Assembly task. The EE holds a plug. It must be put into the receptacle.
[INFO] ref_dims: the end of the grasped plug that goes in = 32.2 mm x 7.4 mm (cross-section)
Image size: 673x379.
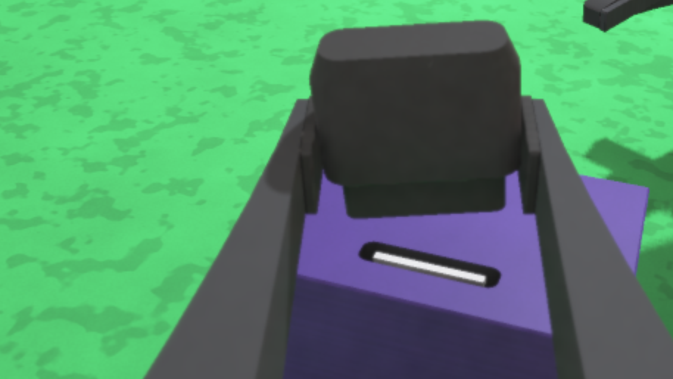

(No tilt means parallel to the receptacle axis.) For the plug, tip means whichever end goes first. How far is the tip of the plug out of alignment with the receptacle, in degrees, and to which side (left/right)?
6 degrees, right
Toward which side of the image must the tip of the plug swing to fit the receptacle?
Left
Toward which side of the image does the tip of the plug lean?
Right
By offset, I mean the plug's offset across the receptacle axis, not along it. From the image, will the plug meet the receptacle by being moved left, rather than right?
No
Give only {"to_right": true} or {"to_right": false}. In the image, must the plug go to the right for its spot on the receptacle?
{"to_right": true}
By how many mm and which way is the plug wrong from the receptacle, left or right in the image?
1 mm left
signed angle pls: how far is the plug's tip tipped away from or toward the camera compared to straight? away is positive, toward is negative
+9°
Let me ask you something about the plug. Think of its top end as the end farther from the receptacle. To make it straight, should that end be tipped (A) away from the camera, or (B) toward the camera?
A
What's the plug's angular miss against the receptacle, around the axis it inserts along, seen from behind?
17 degrees counterclockwise
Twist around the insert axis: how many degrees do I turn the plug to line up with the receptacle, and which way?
17°, clockwise
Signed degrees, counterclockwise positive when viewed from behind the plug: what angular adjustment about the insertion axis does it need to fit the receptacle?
-17
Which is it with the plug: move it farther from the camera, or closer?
Move it farther from the camera, 11 mm.
